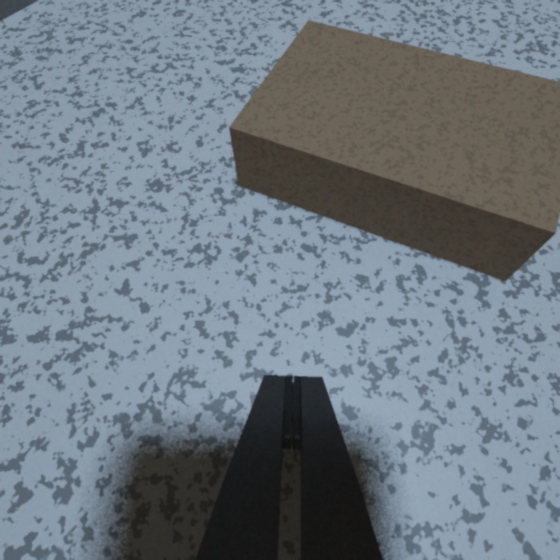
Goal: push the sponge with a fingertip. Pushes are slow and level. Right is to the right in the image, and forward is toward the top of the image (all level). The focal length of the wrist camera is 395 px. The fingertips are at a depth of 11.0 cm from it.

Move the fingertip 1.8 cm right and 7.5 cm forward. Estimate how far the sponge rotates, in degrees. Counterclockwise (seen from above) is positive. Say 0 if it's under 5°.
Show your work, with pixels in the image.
The push goes from (293, 380) to (337, 176).
In the image, it goes mostly up.
The center of mass is at (398, 139). Projected to the push's height, it's at (393, 157).
The push's line passes left of the center of mass.
Pushing up, left of the center of mass, turns it clockwise.
Answer: -10
